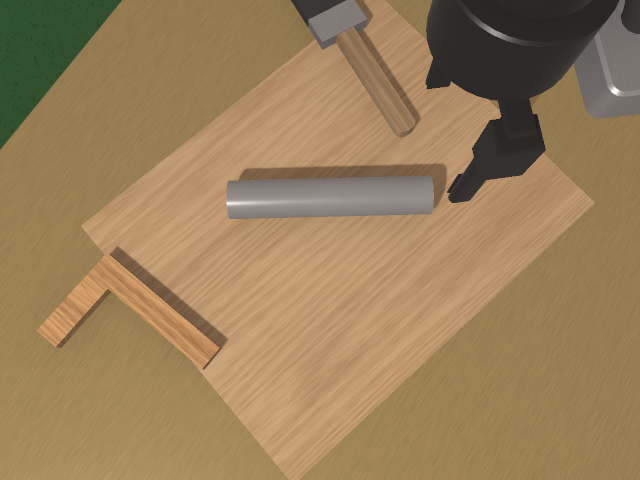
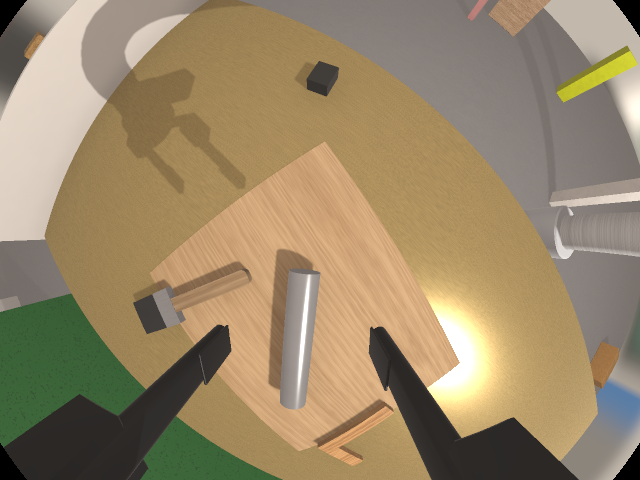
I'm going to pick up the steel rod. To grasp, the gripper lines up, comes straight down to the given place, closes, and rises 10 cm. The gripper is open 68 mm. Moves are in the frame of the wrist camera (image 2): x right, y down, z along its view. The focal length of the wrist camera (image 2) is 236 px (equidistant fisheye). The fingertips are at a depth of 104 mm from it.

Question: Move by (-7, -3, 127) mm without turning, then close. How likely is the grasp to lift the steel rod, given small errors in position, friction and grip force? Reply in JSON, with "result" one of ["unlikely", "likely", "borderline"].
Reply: {"result": "unlikely"}
